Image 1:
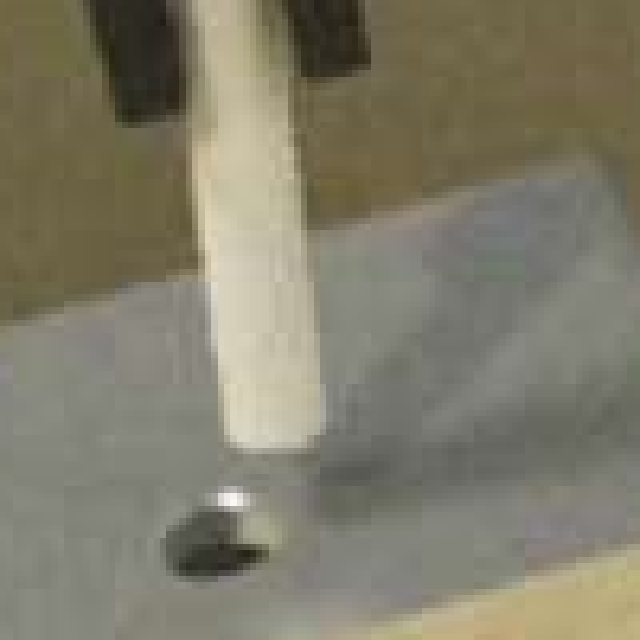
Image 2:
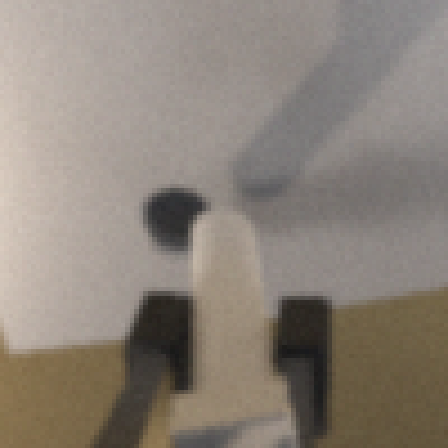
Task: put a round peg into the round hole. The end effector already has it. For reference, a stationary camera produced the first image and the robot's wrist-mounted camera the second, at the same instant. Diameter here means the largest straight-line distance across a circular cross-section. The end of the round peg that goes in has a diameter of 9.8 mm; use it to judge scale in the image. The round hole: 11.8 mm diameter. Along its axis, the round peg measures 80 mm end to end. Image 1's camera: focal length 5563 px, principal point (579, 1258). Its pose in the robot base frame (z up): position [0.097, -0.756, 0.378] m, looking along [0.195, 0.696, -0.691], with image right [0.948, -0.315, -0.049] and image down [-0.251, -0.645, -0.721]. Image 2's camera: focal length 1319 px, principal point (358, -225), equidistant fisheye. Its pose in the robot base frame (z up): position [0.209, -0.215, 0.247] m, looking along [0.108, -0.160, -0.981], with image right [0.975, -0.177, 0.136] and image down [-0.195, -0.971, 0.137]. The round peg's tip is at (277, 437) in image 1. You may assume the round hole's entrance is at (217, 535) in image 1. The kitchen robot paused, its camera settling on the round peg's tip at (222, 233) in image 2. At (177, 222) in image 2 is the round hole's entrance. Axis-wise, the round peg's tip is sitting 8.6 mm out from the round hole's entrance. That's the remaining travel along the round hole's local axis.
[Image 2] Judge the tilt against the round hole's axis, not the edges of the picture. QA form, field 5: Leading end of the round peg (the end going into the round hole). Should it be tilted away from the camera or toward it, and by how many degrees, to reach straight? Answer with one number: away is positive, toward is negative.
-10.7°

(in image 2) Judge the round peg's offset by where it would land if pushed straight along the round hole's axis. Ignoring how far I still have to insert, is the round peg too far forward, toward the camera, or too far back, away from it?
It's too far forward.

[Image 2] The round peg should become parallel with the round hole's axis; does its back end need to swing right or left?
left

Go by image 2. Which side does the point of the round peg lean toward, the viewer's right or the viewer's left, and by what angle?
The viewer's left, 2.3°

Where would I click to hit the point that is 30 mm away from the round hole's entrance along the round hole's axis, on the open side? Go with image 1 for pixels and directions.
(163, 286)

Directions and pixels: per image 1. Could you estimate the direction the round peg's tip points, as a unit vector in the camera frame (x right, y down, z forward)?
[0.08, 0.82, 0.56]

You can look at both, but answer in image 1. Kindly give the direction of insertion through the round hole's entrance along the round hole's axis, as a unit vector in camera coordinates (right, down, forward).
[0.12, 0.70, 0.70]

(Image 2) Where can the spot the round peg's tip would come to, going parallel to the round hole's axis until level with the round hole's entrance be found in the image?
(224, 209)

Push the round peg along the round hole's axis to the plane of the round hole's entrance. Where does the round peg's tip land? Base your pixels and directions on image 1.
(291, 506)
